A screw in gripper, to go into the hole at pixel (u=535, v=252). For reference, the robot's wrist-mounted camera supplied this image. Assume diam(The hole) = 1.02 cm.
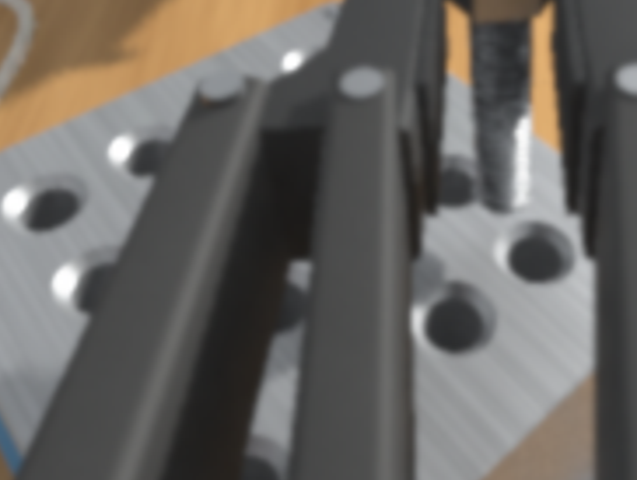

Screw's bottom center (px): [502, 195]
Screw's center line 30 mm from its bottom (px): [501, 59]
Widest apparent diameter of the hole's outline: 58 px
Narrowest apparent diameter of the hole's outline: 47 px
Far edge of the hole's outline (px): [537, 229]
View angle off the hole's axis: 38.2°
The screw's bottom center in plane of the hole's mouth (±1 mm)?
No
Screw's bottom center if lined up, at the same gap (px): [541, 215]
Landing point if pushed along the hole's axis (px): [498, 232]
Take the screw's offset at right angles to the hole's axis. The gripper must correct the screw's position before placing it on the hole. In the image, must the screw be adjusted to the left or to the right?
To the right
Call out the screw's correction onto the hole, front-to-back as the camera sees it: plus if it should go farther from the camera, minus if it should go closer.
-3 mm
